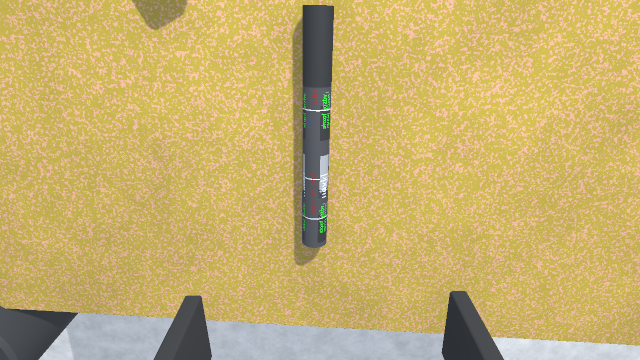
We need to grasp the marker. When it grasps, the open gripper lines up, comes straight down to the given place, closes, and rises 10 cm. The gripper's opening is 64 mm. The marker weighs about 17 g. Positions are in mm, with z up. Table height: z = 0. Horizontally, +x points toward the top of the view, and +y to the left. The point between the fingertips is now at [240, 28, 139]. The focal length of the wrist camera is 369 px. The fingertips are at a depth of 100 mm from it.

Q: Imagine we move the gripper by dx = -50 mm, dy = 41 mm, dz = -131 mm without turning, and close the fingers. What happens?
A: A finger hits the marker on the way in.
